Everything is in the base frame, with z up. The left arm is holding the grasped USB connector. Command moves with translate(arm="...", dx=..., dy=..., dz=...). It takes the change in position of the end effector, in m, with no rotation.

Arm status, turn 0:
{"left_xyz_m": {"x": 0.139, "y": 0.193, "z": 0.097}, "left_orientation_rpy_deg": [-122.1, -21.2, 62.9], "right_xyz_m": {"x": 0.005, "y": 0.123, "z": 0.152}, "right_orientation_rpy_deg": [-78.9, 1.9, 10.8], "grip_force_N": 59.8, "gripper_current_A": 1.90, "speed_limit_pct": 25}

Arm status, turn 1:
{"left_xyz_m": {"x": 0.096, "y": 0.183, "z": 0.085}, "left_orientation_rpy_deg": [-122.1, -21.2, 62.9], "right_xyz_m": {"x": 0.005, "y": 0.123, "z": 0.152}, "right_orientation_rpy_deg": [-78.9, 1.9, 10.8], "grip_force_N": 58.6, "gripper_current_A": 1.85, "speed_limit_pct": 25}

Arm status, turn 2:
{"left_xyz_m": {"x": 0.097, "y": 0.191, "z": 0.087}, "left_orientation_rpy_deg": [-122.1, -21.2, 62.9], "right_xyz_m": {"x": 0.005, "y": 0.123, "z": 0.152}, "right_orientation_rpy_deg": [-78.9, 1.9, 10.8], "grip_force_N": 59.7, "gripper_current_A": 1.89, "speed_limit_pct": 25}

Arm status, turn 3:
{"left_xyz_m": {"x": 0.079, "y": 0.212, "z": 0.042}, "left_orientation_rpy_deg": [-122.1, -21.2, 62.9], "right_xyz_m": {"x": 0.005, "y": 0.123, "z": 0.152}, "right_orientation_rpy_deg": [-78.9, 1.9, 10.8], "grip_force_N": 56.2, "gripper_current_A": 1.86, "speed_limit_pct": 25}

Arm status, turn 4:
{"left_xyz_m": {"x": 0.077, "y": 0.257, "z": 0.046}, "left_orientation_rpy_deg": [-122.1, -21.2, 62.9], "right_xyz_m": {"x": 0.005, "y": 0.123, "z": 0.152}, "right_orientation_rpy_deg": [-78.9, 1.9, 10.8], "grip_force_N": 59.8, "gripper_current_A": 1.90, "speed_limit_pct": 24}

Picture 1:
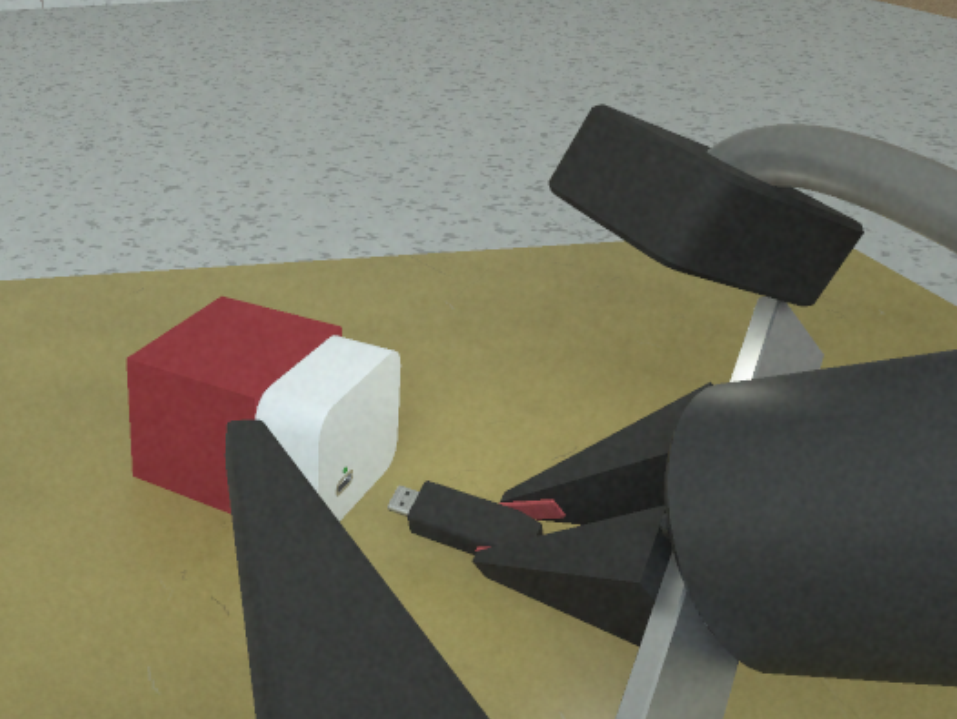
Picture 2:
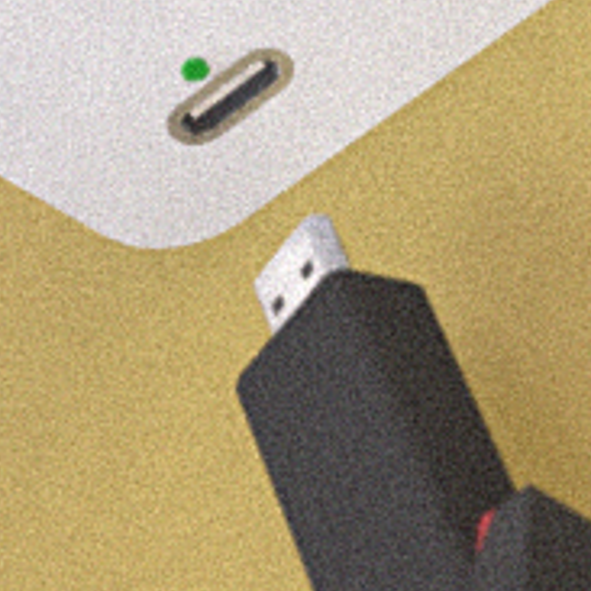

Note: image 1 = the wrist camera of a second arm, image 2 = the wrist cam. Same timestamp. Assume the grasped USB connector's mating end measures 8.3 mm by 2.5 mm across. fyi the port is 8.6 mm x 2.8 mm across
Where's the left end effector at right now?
{"x": 0.077, "y": 0.257, "z": 0.046}
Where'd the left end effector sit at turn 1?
{"x": 0.096, "y": 0.183, "z": 0.085}
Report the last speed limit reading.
24%
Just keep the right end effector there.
translate(arm="right", dx=0.000, dy=0.000, dz=0.000)
